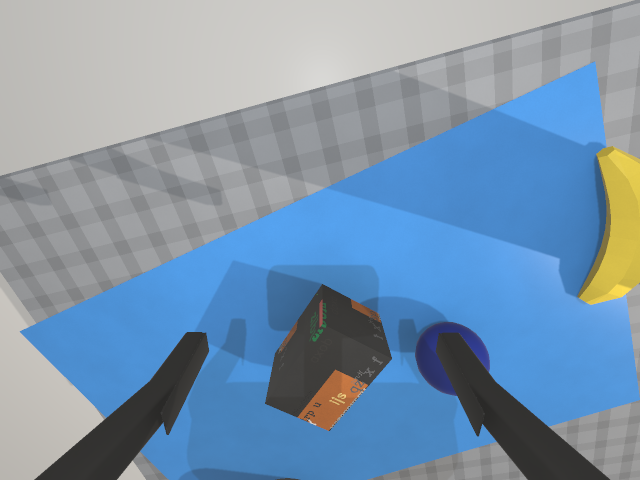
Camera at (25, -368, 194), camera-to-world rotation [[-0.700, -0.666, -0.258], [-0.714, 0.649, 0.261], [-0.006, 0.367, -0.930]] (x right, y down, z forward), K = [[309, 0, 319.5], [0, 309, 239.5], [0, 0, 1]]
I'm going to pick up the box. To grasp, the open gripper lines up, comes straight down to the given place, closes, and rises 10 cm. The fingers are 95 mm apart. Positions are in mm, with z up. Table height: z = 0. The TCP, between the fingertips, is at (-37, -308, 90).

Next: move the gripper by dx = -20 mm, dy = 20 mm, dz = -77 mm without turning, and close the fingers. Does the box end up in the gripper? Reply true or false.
false

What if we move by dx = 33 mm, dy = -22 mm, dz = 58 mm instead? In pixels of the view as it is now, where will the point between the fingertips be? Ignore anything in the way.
(284, 381)

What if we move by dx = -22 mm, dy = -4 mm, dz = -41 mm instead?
(355, 310)
